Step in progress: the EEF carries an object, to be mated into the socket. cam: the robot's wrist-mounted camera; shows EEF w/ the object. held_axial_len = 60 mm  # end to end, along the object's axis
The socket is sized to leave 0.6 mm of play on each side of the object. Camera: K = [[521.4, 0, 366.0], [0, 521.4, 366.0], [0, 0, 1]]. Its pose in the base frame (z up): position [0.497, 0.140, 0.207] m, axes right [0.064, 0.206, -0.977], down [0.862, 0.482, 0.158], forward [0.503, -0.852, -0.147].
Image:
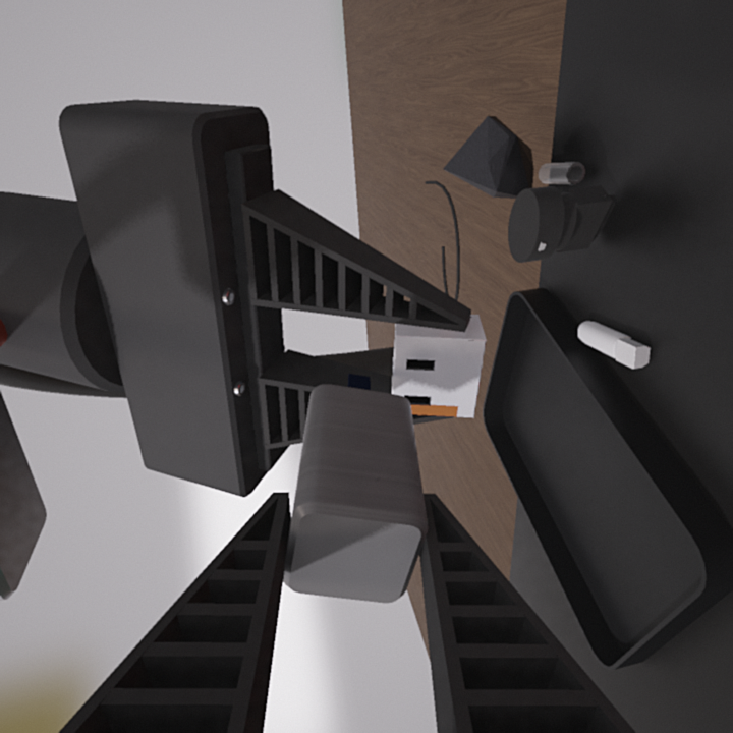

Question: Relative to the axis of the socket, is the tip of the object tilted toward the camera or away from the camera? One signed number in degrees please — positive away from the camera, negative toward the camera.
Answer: 0
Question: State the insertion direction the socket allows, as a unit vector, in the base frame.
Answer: [0.00, -0.96, -0.27]
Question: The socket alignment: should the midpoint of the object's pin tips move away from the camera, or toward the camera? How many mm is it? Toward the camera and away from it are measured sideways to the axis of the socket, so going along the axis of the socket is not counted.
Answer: 2.9 mm toward
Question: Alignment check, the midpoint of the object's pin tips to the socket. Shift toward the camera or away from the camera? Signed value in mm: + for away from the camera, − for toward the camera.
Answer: -2.9
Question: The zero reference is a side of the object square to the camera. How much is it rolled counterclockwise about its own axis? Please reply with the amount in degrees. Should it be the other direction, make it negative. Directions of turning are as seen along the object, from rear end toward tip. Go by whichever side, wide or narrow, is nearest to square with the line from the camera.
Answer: -9
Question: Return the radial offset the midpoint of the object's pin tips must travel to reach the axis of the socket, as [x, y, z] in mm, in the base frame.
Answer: [-1.2, 5.1, -18.4]
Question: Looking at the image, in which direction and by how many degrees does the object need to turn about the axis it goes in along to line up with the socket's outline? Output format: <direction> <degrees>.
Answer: counterclockwise 9
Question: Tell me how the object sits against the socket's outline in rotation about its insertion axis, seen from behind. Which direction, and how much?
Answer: Clockwise, 9 degrees
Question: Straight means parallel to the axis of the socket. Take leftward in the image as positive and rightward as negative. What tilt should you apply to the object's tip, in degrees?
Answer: -4°
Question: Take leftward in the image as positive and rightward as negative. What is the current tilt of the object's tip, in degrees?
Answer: 4°
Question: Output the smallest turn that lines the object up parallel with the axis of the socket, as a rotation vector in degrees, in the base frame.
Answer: [4, 0, 1]
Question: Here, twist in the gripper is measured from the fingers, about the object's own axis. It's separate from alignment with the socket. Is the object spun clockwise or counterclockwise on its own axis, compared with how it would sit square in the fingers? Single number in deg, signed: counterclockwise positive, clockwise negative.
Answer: -9
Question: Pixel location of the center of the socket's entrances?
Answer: (418, 383)
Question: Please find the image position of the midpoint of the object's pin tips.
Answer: (355, 394)
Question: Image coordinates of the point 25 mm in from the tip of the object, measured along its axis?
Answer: (354, 447)
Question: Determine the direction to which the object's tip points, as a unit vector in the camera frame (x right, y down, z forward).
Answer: [-0.01, -0.51, 0.86]
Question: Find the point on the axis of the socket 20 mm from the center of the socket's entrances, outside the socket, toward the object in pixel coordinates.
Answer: (420, 422)
